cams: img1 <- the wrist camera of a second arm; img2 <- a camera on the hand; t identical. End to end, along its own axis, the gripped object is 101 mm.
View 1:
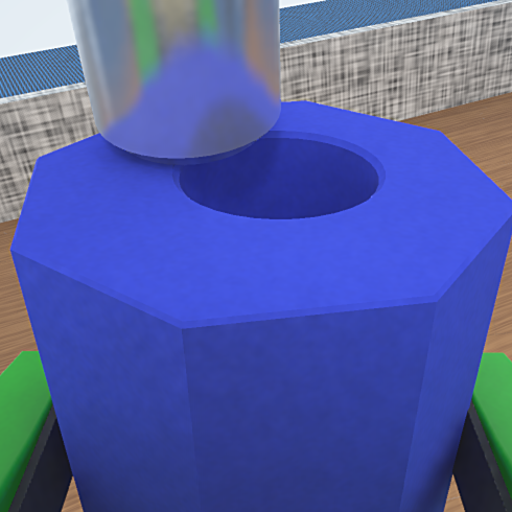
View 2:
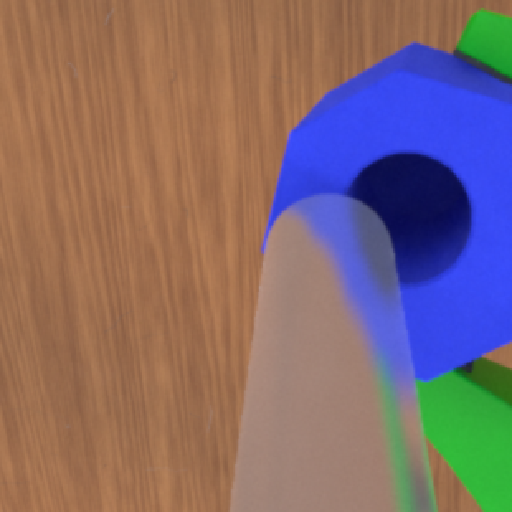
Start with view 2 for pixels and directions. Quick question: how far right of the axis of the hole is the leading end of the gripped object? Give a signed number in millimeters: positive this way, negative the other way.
-12

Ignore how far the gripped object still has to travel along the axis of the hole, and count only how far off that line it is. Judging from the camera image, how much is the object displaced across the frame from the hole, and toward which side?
12 mm toward the left

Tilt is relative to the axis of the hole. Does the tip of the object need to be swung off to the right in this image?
Yes.

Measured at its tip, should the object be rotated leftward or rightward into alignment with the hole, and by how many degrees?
Rightward, 7°

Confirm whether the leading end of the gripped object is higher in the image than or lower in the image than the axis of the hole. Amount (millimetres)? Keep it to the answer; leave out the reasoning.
5 mm lower

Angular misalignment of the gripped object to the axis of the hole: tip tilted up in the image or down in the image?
Up

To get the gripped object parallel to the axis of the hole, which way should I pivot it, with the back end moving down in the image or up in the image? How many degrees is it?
5° up

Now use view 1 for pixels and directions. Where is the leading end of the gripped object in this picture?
[190, 125]

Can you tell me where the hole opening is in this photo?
[279, 169]

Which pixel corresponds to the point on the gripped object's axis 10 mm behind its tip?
[179, 35]

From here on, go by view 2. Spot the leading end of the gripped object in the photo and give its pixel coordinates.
[328, 253]

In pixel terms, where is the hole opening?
[406, 221]

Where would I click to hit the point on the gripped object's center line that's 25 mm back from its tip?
[329, 316]

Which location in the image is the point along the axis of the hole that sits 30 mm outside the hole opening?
[393, 275]

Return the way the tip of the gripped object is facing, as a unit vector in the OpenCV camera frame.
[-0.02, -0.54, 0.84]

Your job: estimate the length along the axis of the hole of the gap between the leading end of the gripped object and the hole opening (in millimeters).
1

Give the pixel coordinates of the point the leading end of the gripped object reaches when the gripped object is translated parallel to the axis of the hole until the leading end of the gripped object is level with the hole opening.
[329, 251]

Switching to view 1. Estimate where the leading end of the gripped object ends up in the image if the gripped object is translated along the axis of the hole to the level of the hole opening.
[191, 137]
